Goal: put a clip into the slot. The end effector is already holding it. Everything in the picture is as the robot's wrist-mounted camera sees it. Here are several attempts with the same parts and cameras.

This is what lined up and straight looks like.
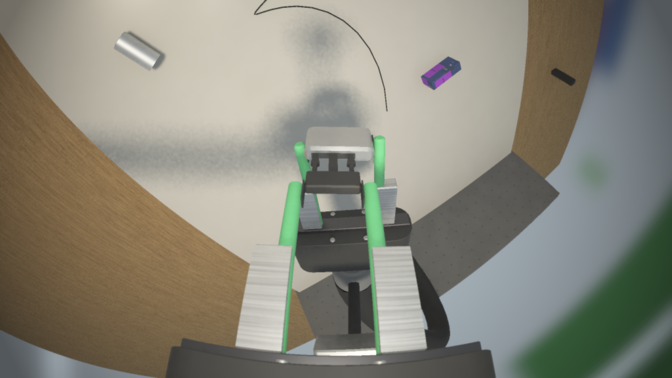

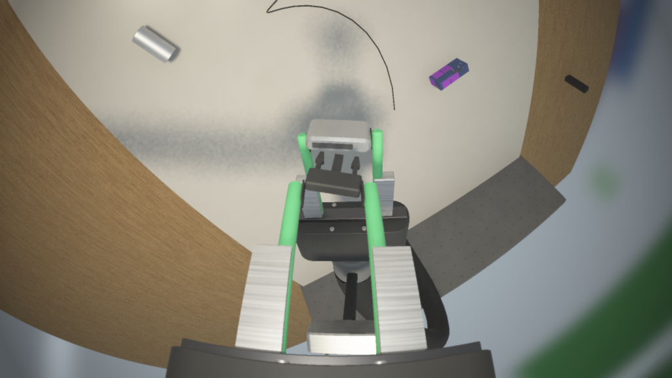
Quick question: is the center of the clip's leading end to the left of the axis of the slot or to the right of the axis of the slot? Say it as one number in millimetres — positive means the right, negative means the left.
5.8
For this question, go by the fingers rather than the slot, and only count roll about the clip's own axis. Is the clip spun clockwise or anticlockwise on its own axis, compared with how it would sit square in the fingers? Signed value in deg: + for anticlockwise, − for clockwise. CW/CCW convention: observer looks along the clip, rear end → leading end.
-3.4
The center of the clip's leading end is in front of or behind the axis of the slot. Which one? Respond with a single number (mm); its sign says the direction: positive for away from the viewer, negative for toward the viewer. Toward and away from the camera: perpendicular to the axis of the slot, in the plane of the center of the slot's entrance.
-2.9
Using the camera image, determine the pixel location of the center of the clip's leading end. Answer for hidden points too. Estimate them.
(339, 156)
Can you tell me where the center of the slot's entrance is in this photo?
(332, 146)
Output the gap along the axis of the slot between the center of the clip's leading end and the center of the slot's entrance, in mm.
15.9

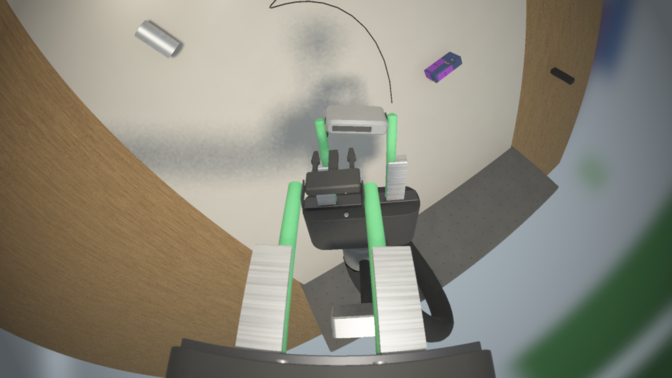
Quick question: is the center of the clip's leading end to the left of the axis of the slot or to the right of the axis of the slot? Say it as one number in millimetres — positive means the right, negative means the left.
-14.3
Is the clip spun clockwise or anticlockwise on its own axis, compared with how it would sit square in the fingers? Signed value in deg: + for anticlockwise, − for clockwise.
8.9
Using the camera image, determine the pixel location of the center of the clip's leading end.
(333, 151)
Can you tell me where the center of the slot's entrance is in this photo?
(351, 128)
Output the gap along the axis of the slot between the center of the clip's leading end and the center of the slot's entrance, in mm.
30.5

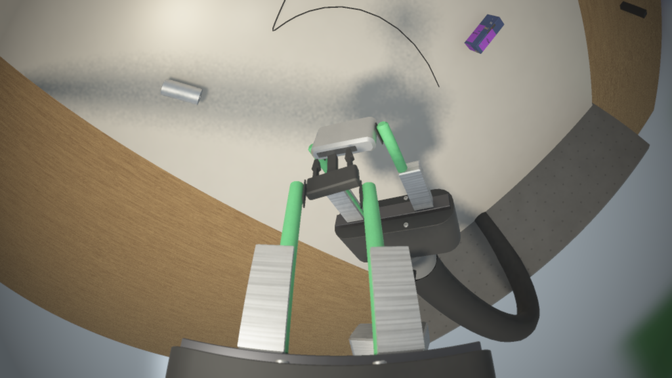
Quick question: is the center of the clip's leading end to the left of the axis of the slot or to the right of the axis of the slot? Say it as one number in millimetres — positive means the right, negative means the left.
-1.8
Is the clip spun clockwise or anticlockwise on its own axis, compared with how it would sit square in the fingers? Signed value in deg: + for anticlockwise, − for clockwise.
23.2
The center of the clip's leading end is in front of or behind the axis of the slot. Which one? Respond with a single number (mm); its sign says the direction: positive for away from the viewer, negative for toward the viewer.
-2.6
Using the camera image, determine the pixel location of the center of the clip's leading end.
(332, 156)
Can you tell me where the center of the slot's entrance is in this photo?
(336, 151)
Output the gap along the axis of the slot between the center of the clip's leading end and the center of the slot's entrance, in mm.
8.6

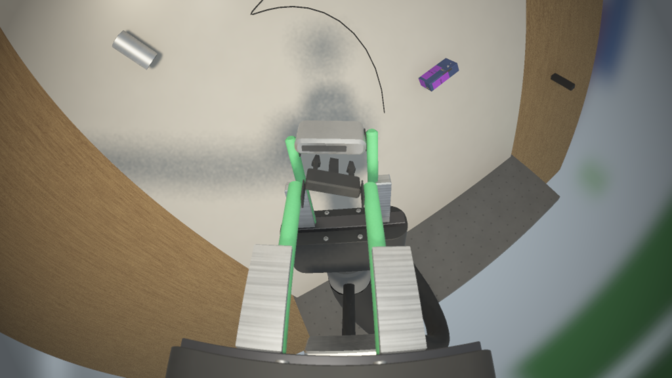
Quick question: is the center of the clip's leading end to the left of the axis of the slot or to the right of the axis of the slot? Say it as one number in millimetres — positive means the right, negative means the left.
7.4
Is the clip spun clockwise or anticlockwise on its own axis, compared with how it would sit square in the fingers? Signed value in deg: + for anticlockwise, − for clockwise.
-10.6
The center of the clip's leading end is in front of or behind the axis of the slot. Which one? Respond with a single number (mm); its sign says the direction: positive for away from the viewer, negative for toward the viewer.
9.6
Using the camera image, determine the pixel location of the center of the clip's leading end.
(333, 160)
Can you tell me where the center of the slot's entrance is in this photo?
(324, 148)
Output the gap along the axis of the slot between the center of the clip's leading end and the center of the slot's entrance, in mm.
0.7

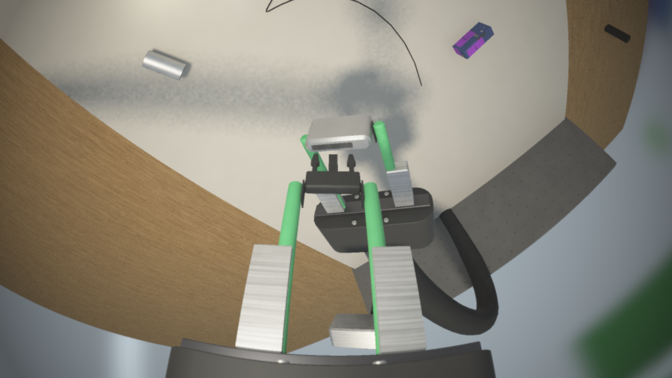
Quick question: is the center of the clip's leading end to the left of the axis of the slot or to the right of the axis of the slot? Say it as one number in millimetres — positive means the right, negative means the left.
2.5
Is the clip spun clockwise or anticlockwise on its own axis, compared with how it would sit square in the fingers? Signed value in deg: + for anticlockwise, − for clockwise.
0.0
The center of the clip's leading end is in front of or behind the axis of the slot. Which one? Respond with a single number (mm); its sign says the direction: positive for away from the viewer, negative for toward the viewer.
-1.2
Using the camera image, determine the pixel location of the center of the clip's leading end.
(333, 156)
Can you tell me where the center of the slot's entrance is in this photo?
(331, 146)
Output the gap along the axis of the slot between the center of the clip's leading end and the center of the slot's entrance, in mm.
11.4

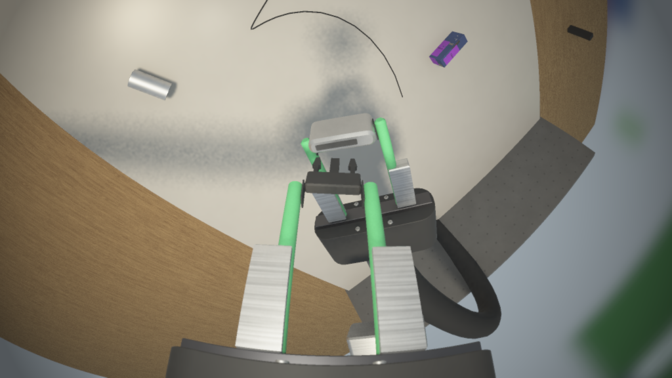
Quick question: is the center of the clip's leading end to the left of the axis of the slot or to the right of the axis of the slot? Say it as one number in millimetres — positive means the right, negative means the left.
-0.5
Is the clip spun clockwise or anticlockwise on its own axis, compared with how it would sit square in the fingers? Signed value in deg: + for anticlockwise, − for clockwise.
-0.2
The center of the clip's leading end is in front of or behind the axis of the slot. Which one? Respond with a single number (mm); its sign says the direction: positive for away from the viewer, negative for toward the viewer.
5.5
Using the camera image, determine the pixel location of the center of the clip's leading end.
(335, 160)
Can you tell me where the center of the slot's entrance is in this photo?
(336, 144)
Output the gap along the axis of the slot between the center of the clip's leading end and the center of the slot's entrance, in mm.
11.9

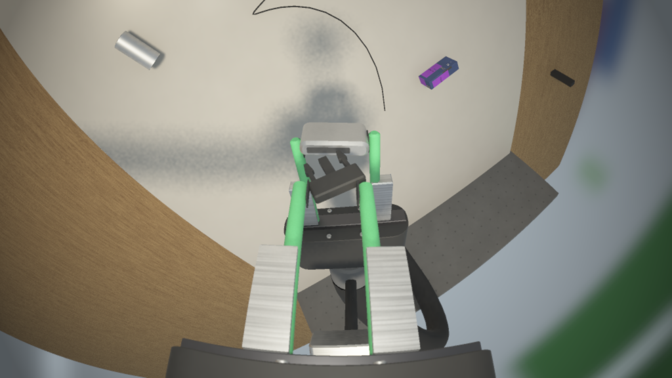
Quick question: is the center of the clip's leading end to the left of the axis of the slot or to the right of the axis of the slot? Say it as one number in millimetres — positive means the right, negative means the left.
-4.0
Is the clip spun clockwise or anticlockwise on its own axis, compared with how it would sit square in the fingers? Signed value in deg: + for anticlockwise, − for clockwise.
12.5
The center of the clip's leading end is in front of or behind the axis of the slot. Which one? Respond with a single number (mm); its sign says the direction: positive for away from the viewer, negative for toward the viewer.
2.9
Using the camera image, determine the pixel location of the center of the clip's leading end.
(322, 159)
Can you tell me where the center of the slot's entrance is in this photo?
(328, 150)
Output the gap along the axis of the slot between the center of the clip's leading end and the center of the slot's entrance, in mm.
7.2
